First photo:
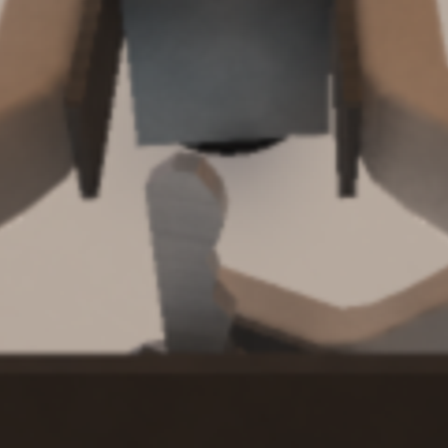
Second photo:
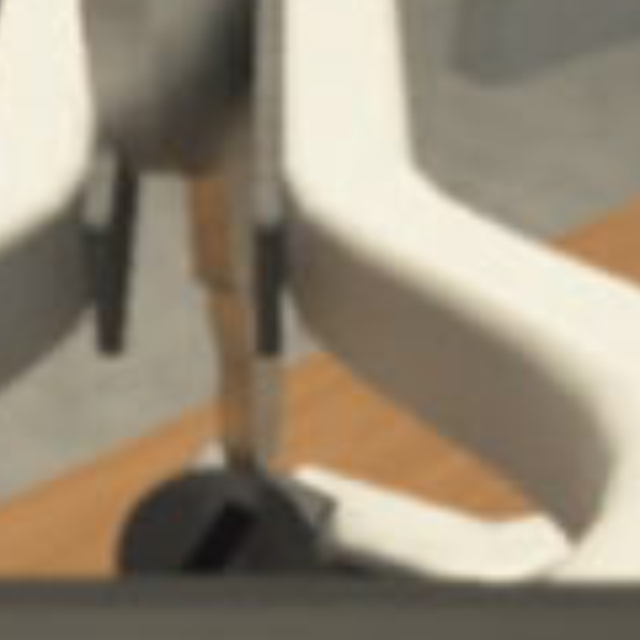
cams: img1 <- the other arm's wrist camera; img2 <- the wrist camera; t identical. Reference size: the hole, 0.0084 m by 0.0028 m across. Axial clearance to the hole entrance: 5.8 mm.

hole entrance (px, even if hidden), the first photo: [231, 103]
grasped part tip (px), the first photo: [186, 162]
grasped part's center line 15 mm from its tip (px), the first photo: [196, 264]
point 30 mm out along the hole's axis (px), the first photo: [241, 324]
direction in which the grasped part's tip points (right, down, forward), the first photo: [-0.02, -0.79, -0.61]
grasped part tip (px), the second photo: [258, 460]
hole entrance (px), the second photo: [214, 551]
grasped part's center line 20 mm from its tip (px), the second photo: [230, 255]
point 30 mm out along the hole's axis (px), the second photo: [201, 257]
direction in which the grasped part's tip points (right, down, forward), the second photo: [0.08, 0.80, 0.59]
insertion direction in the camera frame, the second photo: [0.00, 0.78, 0.62]
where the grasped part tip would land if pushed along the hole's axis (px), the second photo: [258, 510]
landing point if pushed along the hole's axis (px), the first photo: [182, 113]
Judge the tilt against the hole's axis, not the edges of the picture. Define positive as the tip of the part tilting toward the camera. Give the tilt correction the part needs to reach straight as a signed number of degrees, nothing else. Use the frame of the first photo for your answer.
-5
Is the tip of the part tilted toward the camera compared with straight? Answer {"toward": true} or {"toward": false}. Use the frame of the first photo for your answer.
{"toward": true}
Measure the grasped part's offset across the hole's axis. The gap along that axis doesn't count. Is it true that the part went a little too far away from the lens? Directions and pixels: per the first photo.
No
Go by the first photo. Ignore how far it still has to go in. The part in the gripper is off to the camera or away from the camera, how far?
To the camera, 0.9 mm.
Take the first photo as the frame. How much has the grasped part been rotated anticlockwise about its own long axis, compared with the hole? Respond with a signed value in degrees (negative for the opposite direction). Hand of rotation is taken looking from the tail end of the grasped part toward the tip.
16
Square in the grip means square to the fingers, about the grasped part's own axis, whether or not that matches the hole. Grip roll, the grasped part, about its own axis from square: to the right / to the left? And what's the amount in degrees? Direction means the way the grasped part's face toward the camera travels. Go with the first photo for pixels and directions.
13° right
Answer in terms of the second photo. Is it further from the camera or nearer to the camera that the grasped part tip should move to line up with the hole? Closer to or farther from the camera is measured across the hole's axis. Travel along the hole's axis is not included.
nearer
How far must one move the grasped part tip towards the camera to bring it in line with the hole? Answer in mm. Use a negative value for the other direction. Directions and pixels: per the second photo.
3.2
